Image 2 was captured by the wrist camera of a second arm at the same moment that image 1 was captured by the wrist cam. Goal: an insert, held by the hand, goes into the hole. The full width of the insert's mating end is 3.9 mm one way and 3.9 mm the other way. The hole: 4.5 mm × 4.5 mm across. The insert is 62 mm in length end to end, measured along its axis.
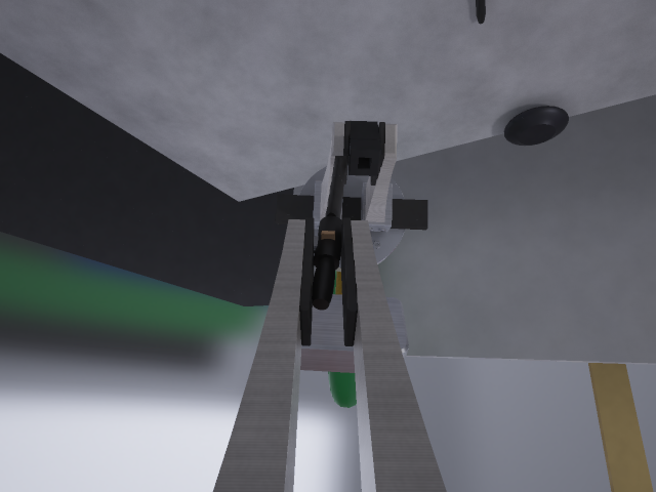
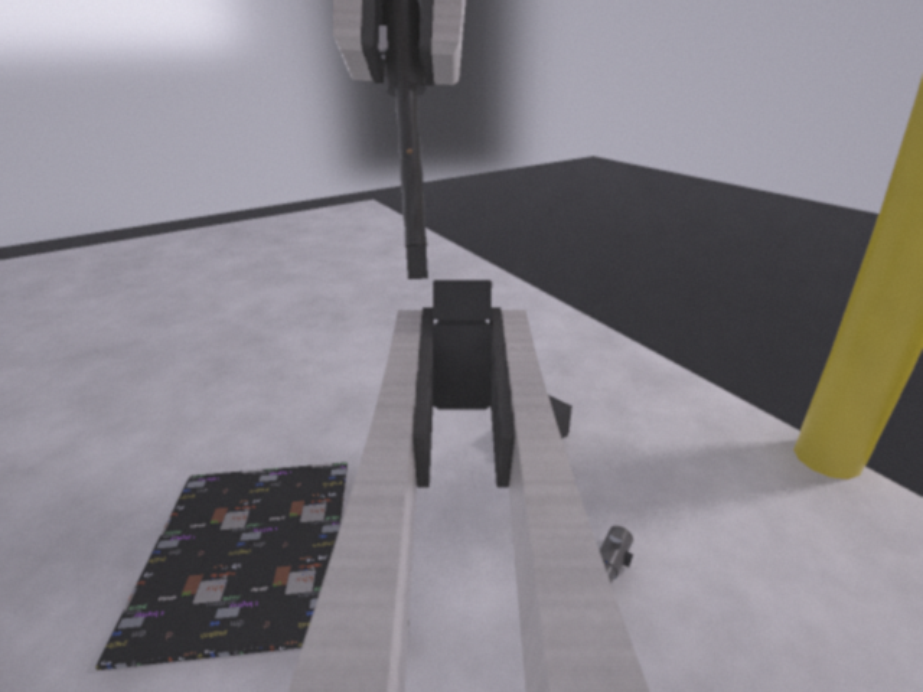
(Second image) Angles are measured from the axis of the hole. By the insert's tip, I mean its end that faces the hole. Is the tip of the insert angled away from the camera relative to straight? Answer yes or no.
yes
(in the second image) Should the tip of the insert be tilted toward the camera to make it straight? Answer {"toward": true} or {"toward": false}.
{"toward": true}
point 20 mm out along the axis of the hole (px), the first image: [366, 196]
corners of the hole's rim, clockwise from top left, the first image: [358, 157], [371, 158], [370, 169], [357, 168]
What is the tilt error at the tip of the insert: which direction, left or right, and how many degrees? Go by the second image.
Right, 3.2°
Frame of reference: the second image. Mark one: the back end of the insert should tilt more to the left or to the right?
right
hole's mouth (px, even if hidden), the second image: [461, 280]
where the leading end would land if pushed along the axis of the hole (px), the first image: [341, 159]
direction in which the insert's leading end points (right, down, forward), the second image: [0.05, 0.99, 0.12]
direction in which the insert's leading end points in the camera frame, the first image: [0.11, -0.70, 0.70]
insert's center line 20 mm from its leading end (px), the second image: [411, 171]
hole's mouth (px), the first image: [364, 163]
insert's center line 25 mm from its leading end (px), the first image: [334, 204]
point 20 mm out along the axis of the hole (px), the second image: [461, 172]
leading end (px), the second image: [418, 279]
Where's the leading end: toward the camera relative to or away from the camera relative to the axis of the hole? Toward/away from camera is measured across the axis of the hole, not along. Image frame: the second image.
away
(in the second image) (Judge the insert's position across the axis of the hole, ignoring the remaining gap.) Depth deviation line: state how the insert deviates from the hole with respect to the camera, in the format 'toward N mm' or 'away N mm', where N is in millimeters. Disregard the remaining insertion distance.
away 1.3 mm
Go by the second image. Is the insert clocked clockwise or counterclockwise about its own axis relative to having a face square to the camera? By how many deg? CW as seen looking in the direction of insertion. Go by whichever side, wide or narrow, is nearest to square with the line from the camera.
Hard to tell from this view: somewhere between 13.0° clockwise and 20.0° counterclockwise. I'd look again from closer, or from another side.
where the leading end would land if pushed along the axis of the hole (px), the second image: [418, 281]
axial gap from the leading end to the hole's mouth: 0.3 mm
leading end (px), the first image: [341, 160]
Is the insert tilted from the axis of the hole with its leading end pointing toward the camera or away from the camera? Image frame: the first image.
toward
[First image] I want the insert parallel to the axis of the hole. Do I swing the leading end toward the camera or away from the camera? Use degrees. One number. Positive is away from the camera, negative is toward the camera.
1.9
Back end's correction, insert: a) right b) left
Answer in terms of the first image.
a
